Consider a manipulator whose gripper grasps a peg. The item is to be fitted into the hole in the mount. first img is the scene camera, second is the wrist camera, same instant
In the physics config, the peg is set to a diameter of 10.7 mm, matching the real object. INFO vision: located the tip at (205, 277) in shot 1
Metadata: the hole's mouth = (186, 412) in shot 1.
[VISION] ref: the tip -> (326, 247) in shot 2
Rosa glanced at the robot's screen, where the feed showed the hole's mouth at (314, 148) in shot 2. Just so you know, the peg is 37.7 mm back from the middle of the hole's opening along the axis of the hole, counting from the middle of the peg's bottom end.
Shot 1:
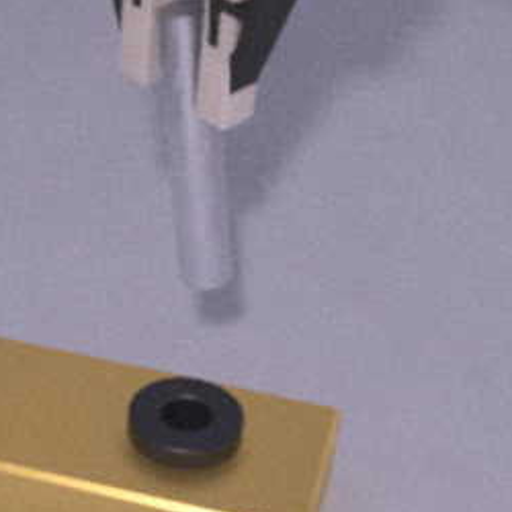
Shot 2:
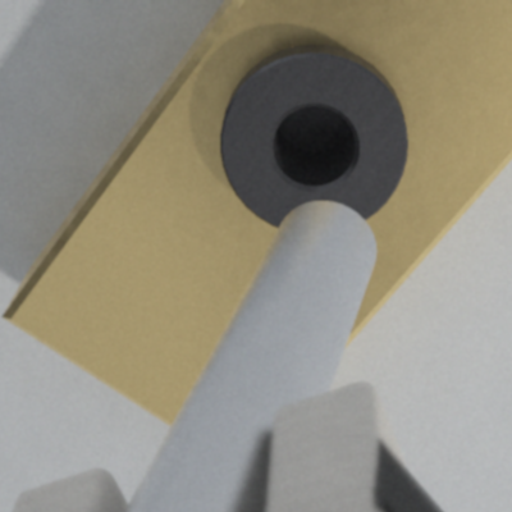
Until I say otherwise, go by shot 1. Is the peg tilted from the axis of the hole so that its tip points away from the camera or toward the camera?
toward
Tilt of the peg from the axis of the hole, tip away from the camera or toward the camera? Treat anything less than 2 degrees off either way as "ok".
toward
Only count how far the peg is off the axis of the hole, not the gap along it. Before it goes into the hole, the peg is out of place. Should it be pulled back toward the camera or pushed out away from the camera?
Pushed out
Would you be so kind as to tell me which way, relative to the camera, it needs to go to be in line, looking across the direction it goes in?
Away from the camera
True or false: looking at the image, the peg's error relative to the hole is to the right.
True
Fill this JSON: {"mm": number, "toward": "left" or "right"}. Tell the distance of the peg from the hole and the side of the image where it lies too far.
{"mm": 1, "toward": "right"}
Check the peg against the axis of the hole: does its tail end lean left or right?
left
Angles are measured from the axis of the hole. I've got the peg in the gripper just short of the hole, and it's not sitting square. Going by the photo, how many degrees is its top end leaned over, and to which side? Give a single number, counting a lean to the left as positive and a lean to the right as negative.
8.9°
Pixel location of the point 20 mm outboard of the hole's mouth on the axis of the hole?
(193, 341)
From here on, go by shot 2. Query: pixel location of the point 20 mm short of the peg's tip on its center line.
(284, 342)
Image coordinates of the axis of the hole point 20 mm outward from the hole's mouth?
(312, 197)
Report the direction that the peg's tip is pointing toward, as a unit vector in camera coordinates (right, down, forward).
[0.19, -0.49, 0.85]
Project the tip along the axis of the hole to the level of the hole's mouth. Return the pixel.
(325, 143)
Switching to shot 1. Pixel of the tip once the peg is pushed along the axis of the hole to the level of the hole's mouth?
(191, 416)
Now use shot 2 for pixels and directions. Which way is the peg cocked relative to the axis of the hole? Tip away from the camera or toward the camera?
toward
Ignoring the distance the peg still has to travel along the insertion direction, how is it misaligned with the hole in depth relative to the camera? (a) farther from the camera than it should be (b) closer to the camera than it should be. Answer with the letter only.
b
